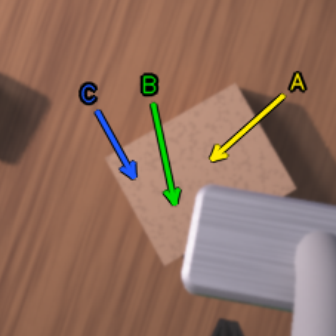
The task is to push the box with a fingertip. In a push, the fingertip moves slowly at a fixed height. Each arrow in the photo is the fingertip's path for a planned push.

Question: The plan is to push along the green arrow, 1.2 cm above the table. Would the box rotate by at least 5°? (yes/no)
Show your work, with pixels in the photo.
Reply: The push goes from (153, 104) to (174, 202).
In the photo, it goes mostly down.
The center of mass is at (201, 170).
The push's line passes left of the center of mass.
Pushing down, left of the center of mass, turns it counterclockwise.
Answer: yes
